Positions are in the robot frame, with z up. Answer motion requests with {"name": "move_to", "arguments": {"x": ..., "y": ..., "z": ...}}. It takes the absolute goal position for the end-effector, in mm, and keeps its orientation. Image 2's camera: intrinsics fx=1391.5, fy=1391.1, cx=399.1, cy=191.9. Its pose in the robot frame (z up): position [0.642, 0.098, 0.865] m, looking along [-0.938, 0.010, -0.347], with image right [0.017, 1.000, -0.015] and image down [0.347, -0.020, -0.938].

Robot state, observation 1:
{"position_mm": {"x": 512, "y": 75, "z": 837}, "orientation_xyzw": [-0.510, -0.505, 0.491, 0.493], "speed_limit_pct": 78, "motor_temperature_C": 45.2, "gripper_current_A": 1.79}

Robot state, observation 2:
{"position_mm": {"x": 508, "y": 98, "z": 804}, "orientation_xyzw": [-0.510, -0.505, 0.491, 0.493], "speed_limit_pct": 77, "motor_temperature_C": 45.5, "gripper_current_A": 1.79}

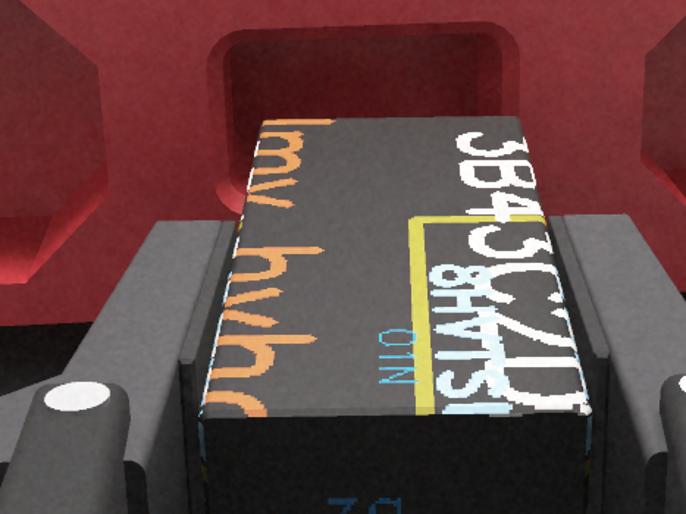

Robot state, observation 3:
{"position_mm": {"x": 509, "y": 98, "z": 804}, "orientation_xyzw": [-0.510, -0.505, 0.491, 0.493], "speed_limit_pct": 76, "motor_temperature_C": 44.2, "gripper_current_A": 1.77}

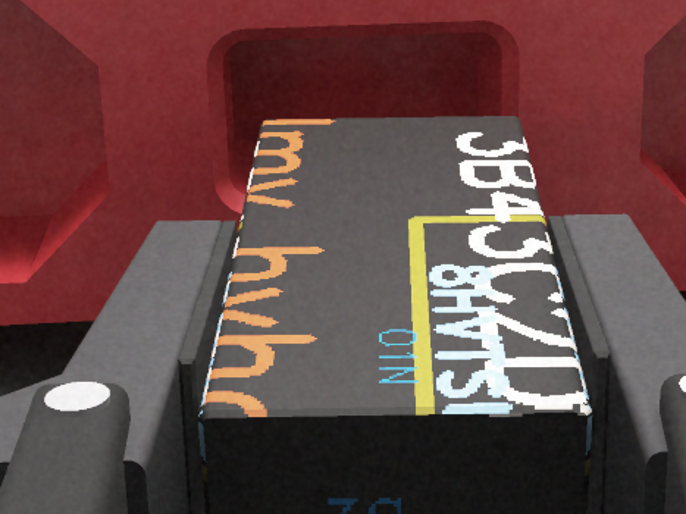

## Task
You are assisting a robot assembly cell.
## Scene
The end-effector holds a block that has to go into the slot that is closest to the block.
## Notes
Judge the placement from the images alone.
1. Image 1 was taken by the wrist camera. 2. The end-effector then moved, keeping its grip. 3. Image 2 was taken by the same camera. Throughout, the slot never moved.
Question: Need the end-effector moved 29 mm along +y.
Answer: {"name": "move_to", "arguments": {"x": 509, "y": 127, "z": 804}}
